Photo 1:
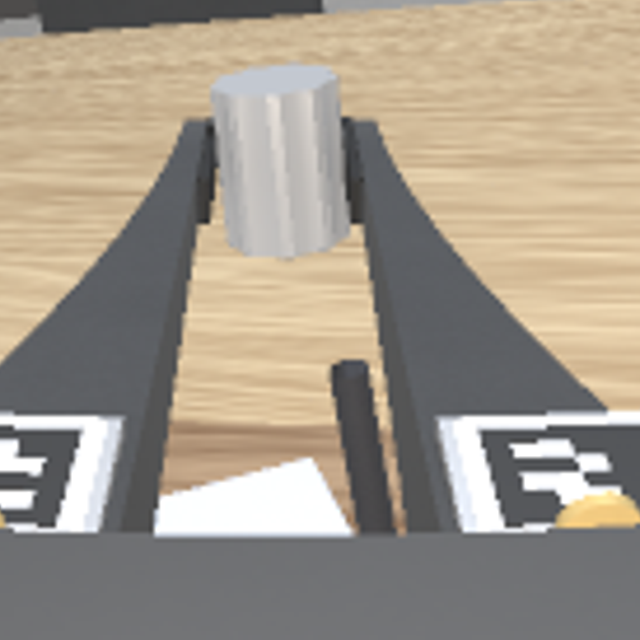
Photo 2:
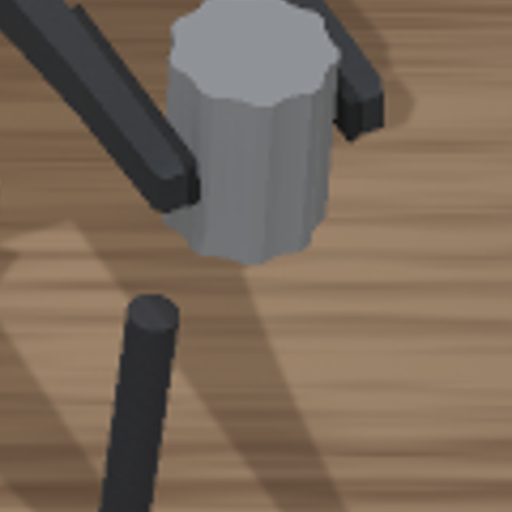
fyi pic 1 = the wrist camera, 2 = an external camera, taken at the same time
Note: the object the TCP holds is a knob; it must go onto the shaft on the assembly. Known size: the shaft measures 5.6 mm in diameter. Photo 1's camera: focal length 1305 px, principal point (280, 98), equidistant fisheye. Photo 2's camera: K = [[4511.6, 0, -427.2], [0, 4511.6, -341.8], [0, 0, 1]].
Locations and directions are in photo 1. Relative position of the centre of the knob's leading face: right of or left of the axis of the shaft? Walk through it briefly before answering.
Lower end at (289, 236), shaft at (348, 368)
Gap along the axis ≈ 18.1 mm
Pushed straight on, it lands at (311, 355)
Its miss has a component of 34.4 px left
Scale that way ≈ 7.27 px/mm
Offset = 34.4 / 7.27 = 4.7 mm
Final answer: Left
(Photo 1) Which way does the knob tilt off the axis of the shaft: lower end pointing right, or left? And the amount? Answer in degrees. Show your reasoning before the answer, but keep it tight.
Lower end at (289, 236)
20 mm back along its center line: (274, 93)
If it were straight, that would be at (262, 95)
The difference has a component of 12.3 px right
At about 7.66 px/mm, that's 12.3 / 7.66 = 1.6 mm
Its back end leans asin(1.6 / 20) = 5° that way, so its lower end points left
Final answer: Left, 5 deg
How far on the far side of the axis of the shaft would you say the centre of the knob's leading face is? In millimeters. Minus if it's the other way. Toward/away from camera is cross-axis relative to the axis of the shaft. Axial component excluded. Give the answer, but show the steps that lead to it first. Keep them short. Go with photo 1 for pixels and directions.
Photo 1: lower end at (289, 236), shaft at (348, 368)
Photo 2: lower end at (242, 208), shaft at (153, 312)
Let g be the gap along the axis, d the offset away from photo 1's camera, and s the offset to the right in photo 1
s ≈ -4.7 mm
In photo 1 it looks 18.9 mm out along the axis: 0.89 g + 0.45 d + 0.01 s = 18.9
In photo 2 it looks 11.8 mm out along the axis: 0.73 g - 0.55 d - 0.4 s = 11.8
Solving: g = 18.2 mm, d = 6.1 mm
Final answer: 6.1
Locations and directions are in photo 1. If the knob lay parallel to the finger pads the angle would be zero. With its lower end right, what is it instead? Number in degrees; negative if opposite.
5
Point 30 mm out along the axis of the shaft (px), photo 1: (311, 161)
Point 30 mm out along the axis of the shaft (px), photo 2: (184, 94)
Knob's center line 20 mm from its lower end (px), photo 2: (252, 62)
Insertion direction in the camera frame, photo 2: [-0.03, 0.81, 0.58]
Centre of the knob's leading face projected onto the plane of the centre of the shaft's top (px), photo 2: (222, 337)
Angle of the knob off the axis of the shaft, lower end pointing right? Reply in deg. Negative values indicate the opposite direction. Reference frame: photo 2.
4
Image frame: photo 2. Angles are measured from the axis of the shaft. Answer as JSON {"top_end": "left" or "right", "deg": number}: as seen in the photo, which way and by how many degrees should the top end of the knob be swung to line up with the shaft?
{"top_end": "right", "deg": 4}
